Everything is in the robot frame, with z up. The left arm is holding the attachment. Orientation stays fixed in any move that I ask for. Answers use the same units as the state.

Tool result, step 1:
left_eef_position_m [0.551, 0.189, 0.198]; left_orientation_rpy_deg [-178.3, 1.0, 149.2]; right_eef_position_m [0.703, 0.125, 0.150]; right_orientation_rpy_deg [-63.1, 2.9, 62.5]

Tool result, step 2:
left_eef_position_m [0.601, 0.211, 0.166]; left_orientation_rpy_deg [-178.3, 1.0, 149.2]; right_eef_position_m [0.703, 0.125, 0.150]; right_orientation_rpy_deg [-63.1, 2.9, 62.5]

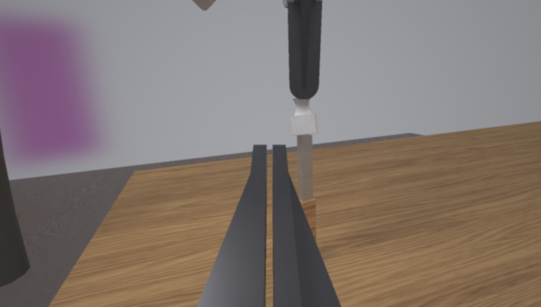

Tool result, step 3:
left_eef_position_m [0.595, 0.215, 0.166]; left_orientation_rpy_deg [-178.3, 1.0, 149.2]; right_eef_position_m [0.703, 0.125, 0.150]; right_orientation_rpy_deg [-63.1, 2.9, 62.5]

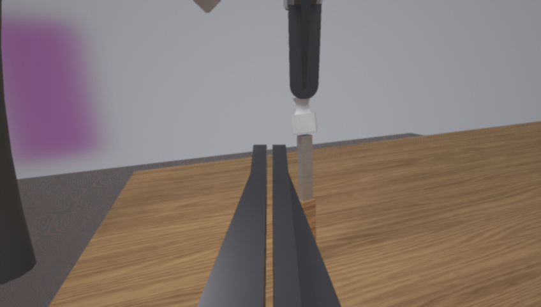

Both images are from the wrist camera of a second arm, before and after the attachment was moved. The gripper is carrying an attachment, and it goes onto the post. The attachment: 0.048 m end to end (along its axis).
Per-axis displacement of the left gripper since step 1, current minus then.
[0.044, 0.026, -0.032]
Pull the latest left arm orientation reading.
[-178.3, 1.0, 149.2]
